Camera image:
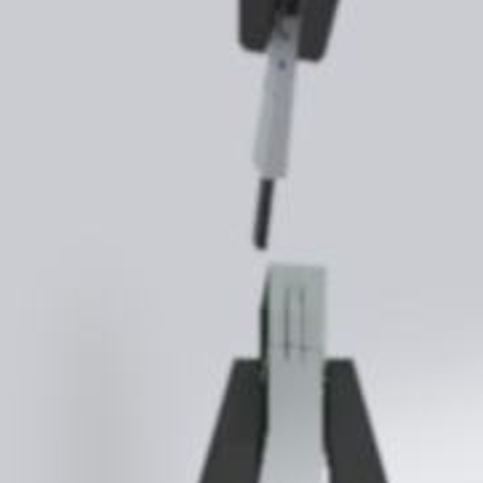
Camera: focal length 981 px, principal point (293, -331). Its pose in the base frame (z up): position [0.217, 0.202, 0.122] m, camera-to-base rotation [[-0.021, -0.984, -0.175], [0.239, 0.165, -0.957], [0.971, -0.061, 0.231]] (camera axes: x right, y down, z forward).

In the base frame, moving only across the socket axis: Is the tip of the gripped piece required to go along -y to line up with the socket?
No
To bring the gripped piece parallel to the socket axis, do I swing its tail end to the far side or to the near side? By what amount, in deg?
Near side, 1.9°
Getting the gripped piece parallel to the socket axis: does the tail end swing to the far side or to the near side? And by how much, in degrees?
Near side, 1.9°
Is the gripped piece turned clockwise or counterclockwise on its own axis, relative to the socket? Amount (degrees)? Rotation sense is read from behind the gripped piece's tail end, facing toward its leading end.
Hard to tell from this view: somewhere between 2.0° clockwise and 38.0° counterclockwise. I'd look again from closer, or from another side.
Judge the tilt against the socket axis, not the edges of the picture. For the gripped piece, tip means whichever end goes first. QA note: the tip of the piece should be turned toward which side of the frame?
Right
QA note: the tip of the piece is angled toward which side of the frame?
Left
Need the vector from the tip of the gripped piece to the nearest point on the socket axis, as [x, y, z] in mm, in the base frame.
[0.3, 3.5, 4.7]
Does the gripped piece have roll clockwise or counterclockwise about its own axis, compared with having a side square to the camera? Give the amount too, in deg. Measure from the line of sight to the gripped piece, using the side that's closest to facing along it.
Hard to tell from this view: probably between 9.0° counterclockwise and 49.0° counterclockwise. A closer look or another angle would help.
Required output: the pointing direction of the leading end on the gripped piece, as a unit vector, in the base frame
[-0.97, 0.15, -0.19]
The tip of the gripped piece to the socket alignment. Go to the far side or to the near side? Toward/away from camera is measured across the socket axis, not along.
Near side
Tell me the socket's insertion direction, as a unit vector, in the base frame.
[-0.99, 0.15, -0.06]
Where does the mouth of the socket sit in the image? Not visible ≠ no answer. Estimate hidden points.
(294, 286)
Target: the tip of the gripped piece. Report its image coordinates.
(259, 244)
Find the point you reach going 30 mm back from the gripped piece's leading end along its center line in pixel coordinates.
(283, 54)
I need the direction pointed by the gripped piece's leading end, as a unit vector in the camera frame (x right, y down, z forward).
[-0.12, 0.99, -0.02]
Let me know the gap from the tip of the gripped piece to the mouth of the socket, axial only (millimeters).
5.1 mm
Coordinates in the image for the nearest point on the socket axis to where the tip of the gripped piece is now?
(294, 253)
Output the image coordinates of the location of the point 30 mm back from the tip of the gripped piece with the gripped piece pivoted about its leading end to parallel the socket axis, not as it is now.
(259, 55)
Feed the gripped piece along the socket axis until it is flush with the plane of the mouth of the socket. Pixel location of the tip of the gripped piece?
(259, 277)
